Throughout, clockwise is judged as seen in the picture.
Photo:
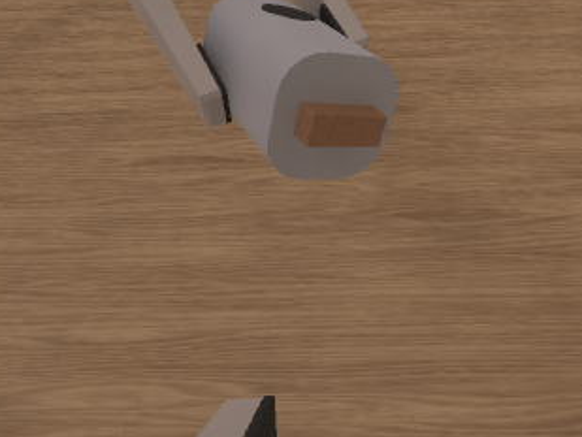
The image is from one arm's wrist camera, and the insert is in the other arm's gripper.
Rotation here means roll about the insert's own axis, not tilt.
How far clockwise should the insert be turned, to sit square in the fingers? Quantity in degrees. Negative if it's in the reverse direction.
-24

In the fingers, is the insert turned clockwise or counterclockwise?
Clockwise
